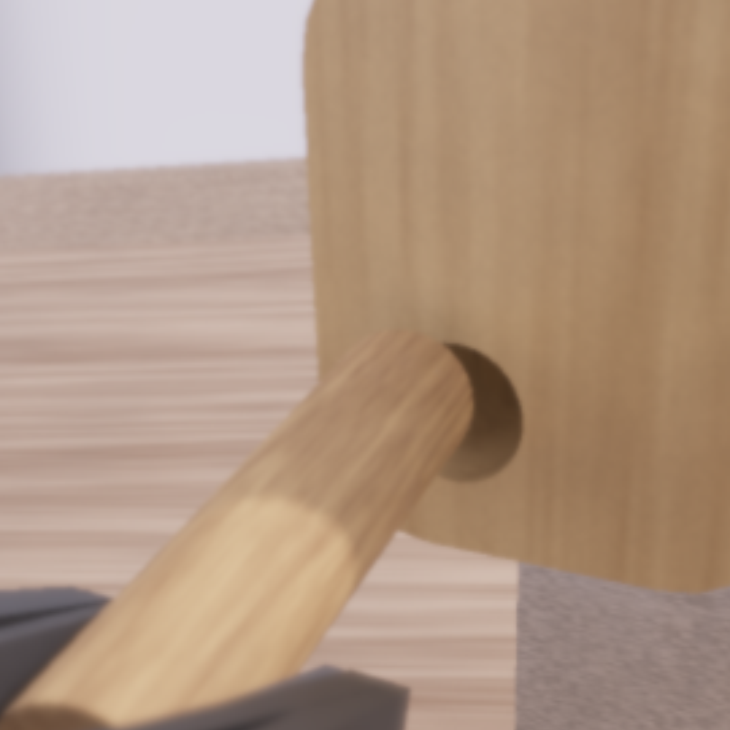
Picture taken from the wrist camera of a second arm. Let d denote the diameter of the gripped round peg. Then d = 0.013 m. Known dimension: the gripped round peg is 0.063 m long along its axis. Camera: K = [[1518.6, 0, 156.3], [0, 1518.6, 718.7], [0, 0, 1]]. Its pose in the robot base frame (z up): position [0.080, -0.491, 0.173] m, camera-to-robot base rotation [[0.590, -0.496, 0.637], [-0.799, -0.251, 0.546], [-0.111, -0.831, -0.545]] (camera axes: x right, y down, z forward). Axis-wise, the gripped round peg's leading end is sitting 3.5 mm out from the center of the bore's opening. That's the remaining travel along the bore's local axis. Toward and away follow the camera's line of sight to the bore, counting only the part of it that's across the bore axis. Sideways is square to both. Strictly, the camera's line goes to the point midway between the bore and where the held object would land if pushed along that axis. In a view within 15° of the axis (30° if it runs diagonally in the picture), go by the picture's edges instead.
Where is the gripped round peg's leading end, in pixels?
(402,399)
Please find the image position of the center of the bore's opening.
(454,414)
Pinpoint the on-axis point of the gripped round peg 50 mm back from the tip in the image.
(171,682)
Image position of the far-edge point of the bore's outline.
(406,450)
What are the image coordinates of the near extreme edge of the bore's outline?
(506,375)
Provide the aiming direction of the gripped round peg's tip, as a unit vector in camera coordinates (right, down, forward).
[0.42, -0.53, 0.74]
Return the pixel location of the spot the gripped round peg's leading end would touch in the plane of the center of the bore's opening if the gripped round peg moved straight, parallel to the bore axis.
(420,385)
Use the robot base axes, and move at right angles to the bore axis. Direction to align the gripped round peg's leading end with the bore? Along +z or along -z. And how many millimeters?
-z, 2.3 mm
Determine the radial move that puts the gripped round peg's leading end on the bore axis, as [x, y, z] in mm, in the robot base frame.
[0.0, -3.4, -2.3]
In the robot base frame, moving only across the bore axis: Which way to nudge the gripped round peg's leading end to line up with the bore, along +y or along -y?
-y
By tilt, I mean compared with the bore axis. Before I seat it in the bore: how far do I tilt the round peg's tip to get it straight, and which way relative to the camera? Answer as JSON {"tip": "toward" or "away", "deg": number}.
{"tip": "toward", "deg": 9}
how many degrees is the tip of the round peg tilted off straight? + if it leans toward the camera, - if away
-9°
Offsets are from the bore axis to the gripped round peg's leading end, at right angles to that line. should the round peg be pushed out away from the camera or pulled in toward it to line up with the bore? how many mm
pulled in toward the camera, 1.1 mm
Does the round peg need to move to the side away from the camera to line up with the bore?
No
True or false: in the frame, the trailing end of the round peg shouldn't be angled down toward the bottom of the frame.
True
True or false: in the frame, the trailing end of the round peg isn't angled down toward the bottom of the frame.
False
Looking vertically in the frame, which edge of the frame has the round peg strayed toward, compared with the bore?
The top edge
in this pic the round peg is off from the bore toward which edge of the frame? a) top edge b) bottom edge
a
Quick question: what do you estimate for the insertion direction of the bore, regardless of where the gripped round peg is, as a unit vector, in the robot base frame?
[1.00, 0.00, 0.00]
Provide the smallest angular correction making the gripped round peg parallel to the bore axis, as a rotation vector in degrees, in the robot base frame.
[0, -1, -11]
